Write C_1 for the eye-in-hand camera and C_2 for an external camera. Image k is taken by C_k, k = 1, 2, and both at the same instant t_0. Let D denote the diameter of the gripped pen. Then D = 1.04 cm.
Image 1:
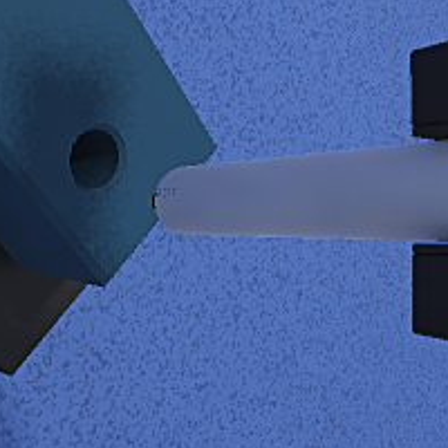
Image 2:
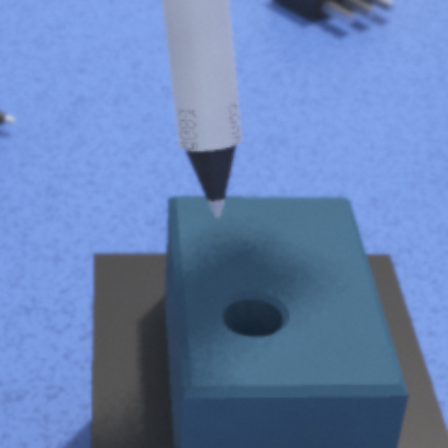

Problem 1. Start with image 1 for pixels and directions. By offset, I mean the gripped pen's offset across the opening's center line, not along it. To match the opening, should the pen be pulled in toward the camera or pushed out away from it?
Pushed out
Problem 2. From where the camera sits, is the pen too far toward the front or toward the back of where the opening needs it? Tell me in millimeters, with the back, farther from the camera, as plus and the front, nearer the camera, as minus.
-4.9 mm
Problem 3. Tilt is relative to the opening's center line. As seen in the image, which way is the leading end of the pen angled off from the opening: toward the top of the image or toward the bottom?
bottom
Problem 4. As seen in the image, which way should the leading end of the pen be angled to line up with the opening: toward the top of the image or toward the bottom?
top
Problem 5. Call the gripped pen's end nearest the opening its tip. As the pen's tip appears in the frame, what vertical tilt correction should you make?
Tip tilted up
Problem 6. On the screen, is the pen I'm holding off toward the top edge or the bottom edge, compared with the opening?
bottom
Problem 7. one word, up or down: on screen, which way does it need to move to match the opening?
up
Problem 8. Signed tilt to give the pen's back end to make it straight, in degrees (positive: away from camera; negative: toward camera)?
+19°
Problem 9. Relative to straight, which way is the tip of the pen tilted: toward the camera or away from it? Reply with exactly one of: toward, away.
away
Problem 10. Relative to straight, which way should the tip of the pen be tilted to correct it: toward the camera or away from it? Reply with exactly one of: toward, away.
toward
